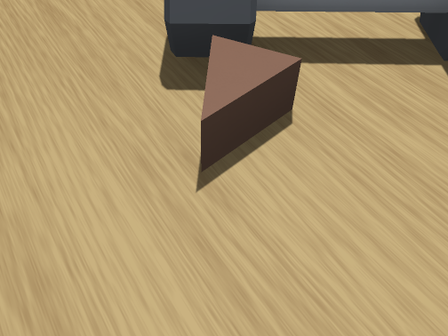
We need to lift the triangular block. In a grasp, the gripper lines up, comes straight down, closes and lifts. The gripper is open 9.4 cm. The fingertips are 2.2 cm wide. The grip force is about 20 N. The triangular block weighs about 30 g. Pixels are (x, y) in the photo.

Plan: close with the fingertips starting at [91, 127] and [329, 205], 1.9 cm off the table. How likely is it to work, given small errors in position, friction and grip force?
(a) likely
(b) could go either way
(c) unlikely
b
